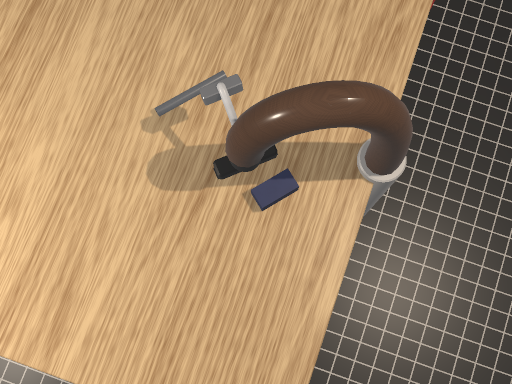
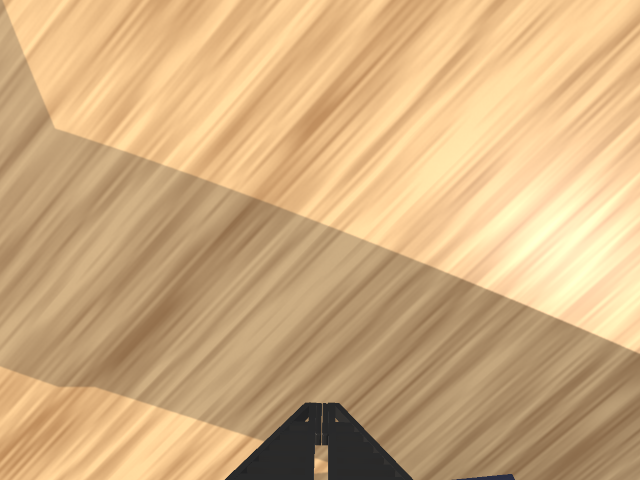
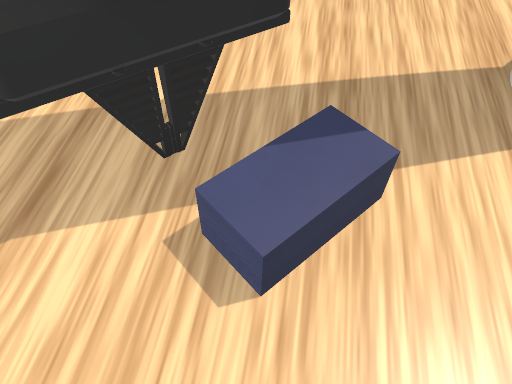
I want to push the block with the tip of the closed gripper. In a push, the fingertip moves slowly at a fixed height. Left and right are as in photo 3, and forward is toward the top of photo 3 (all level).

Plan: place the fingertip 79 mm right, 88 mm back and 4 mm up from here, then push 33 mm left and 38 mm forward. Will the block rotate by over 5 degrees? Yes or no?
Yes
